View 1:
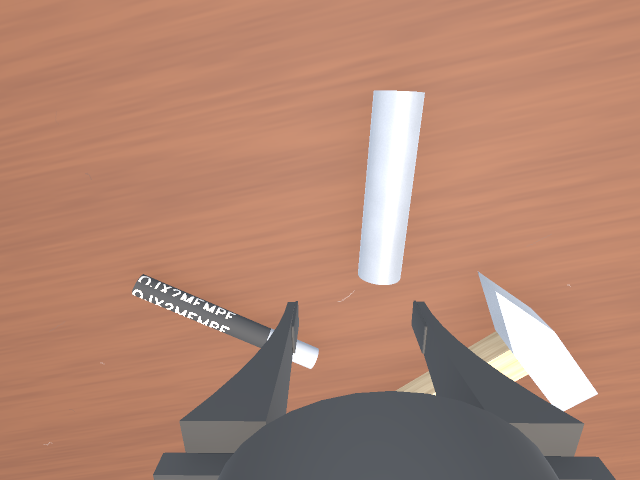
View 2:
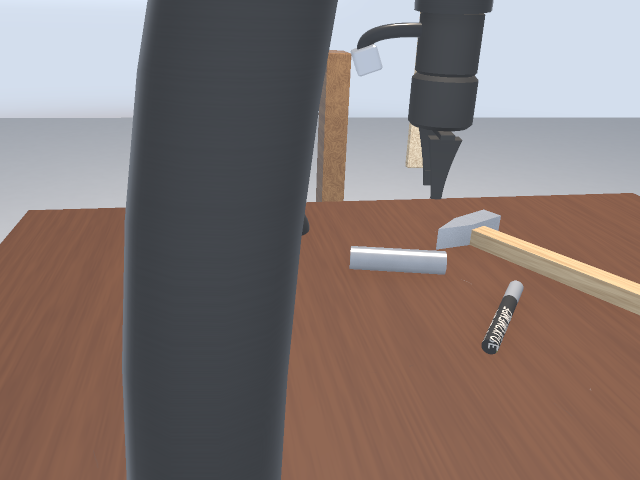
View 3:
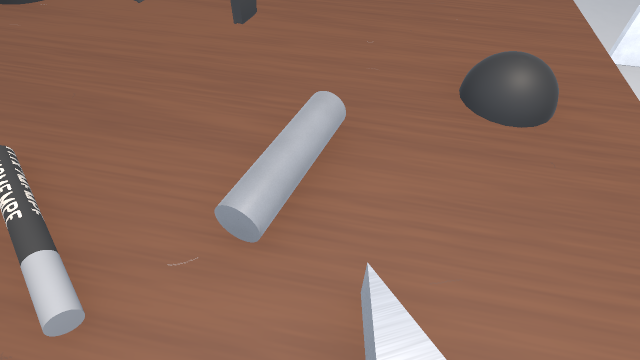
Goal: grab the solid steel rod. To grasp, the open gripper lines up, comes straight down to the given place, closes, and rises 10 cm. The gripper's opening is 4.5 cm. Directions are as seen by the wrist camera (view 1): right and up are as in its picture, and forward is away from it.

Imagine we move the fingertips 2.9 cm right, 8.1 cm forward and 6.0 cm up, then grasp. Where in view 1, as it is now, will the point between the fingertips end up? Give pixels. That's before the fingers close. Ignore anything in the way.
(388, 189)

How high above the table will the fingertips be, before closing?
1.4 cm

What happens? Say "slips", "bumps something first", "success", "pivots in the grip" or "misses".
success

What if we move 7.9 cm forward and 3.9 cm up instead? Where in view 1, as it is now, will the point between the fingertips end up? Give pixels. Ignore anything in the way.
(342, 223)

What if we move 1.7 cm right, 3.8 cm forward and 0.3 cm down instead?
(382, 303)

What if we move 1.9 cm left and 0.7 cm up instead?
(306, 296)

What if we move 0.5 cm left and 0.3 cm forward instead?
(341, 311)
